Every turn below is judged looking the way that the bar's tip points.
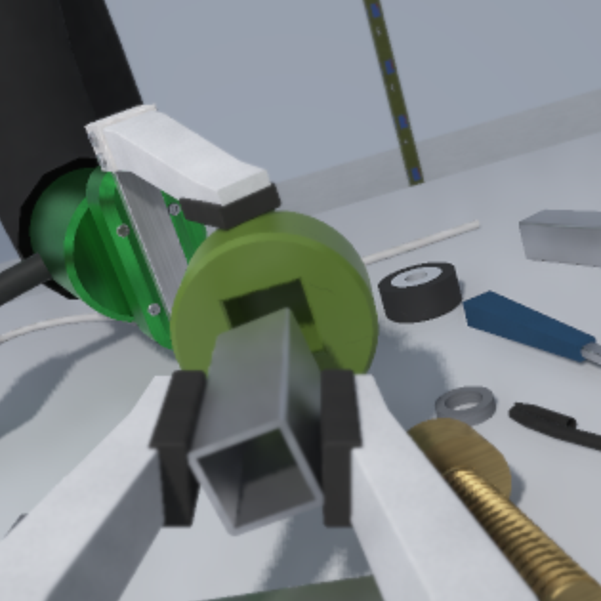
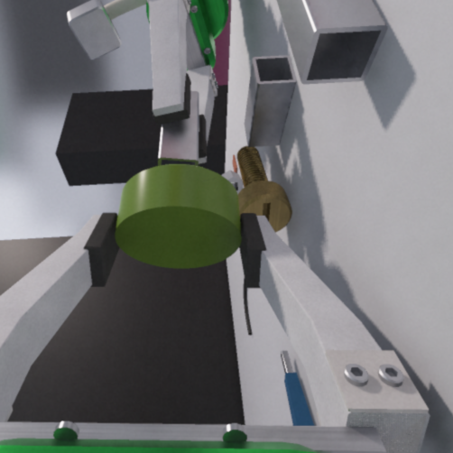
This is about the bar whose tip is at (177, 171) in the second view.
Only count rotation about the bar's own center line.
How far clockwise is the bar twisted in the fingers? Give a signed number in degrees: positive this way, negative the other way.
-23

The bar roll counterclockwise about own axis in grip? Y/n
Yes
